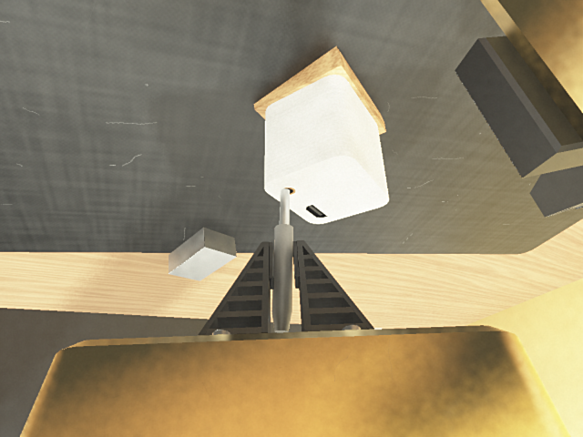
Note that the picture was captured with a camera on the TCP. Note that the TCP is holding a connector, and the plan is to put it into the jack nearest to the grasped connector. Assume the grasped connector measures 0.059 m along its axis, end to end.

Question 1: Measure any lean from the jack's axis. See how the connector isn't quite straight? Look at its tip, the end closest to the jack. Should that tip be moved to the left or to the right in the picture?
Left

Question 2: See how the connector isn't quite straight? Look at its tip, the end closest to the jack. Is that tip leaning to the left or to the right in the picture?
Right

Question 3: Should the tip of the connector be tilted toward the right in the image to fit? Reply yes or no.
no

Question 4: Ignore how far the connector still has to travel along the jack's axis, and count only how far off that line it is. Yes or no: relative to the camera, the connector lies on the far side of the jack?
No

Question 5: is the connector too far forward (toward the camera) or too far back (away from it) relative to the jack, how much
too far forward, 1.4 mm

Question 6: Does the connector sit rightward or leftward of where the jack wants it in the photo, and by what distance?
Leftward, 1.4 mm

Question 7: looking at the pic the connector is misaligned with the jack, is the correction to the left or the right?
to the right

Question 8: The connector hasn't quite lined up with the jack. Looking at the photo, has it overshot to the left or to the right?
It has overshot to the left.
